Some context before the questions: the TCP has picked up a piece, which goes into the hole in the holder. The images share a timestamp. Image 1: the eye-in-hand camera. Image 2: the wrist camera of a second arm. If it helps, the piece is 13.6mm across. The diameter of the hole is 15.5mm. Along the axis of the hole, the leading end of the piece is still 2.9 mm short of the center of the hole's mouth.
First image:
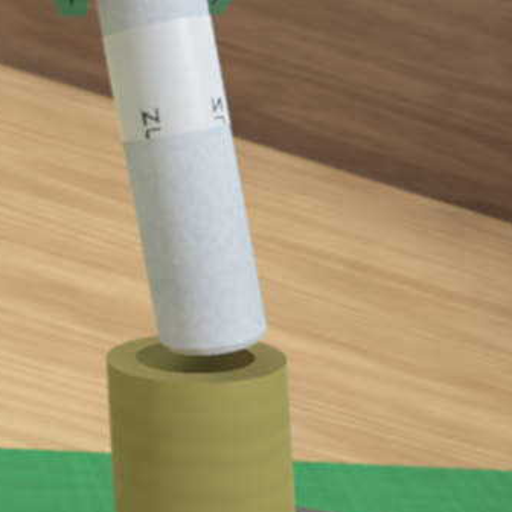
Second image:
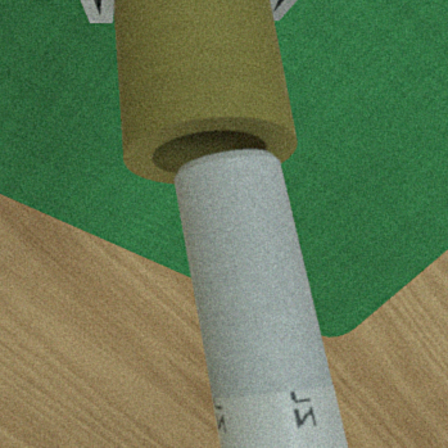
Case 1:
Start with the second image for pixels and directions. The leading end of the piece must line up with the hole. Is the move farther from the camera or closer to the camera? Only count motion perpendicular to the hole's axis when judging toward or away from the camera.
farther

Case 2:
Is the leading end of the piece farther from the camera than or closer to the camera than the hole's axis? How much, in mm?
closer, 2.9 mm

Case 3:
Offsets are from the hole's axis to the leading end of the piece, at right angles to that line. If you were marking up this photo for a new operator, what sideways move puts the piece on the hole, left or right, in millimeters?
Left, 1.9 mm

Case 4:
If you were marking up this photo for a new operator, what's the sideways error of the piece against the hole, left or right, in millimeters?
Right, 1.9 mm

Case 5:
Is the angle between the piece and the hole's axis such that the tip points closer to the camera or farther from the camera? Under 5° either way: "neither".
closer

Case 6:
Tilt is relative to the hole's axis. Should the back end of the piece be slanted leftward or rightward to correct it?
It should be slanted leftward.

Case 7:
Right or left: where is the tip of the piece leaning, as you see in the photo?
left
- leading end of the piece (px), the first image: [212, 339]
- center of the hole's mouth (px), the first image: [194, 356]
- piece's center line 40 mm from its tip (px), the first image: [156, 34]
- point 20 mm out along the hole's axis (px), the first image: [186, 205]
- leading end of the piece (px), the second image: [224, 164]
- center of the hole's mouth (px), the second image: [208, 154]
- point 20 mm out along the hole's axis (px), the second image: [227, 304]
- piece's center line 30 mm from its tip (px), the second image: [276, 416]
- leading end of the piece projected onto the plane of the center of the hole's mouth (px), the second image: [222, 144]
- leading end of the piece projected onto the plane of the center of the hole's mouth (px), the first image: [214, 361]
